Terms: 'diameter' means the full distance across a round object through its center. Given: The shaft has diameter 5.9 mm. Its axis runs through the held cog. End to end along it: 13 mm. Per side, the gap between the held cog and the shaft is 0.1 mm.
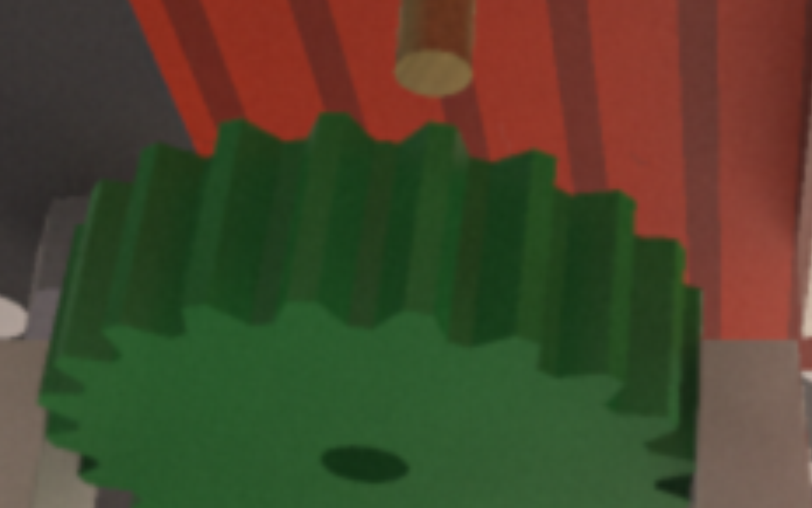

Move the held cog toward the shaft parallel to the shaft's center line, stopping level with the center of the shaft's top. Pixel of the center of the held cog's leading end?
x=401, y=76
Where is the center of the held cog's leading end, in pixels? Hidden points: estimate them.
x=386, y=296
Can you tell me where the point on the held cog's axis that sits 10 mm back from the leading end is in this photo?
x=369, y=423
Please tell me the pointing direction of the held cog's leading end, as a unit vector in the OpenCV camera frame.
[0.02, -0.89, 0.45]
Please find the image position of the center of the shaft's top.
x=433, y=73
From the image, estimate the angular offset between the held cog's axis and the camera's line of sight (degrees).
61°
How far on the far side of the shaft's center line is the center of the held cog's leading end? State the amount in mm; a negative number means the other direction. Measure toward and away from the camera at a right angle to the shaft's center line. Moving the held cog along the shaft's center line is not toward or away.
0.6
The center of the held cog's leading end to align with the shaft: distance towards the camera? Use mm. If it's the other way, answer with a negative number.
0.6
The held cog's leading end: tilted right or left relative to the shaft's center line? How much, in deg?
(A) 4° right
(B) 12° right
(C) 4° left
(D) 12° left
A
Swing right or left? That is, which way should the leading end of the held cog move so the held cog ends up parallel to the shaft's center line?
Left
